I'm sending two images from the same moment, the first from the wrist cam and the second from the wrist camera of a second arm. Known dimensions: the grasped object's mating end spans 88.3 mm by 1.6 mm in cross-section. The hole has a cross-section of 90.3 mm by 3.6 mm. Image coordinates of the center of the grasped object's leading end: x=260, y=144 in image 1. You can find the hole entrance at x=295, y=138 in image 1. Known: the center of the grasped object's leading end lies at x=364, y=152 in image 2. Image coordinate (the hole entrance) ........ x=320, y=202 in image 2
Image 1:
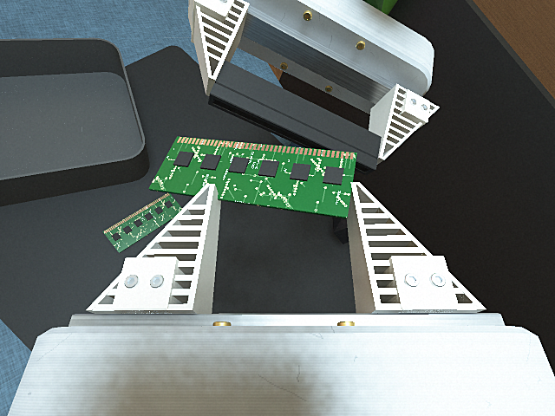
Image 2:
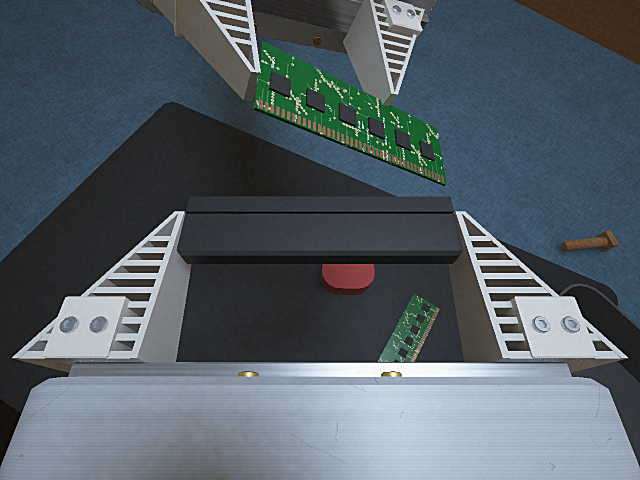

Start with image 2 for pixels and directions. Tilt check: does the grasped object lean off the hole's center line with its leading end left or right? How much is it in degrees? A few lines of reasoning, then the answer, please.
Leading end at x=364, y=152
30 mm back along its center line: x=361, y=95
If it were straight, that would be at x=359, y=101
The difference has a component of 1.5 px right
At about 2.38 px/mm, that's 1.5 / 2.38 = 0.6 mm
Its back end leans asin(0.6 / 30) = 1° that way, so its leading end points left
Answer: 1° left
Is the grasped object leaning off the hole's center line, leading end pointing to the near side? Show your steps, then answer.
Leading end at x=364, y=152
30 mm back along its center line: x=361, y=95
If it were straight, that would be at x=359, y=101
The difference has a component of 6.1 px to the near side
At about 2.04 px/mm, that's 6.1 / 2.04 = 3.0 mm
Its back end leans asin(3.0 / 30) = 6° that way, so its leading end points to the far side
Answer: no
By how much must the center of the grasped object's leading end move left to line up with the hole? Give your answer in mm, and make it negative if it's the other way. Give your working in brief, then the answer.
Leading end at x=364, y=152, hole at x=320, y=202
Gap along the axis ≈ 17.5 mm
Pushed straight in, it lands at x=367, y=188
Its miss has a component of 47.9 px right
Scale that way ≈ 2.73 px/mm
Offset = 47.9 / 2.73 = 17.5 mm
Answer: 17.5
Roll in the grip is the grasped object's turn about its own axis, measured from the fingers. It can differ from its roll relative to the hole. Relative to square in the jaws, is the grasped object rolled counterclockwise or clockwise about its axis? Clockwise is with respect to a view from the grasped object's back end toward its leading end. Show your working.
Across its leading end, its midline runs from x=259, y=110 to x=442, y=184
Square in the fingers, that would run from x=255, y=121 to x=451, y=177
So it's rolled about 7° counterclockwise
Answer: counterclockwise
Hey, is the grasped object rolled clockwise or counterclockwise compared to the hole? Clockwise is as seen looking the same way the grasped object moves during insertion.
counterclockwise
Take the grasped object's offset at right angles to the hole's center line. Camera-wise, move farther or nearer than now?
Farther
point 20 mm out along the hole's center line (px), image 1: x=285, y=170
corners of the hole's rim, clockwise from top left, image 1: x=214, y=99, x=368, y=169, x=364, y=172, x=213, y=103
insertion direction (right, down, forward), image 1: [0.27, -0.89, 0.37]
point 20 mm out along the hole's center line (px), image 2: x=320, y=163
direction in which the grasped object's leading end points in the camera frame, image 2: [-0.01, 0.91, -0.41]
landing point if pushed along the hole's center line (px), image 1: x=270, y=115
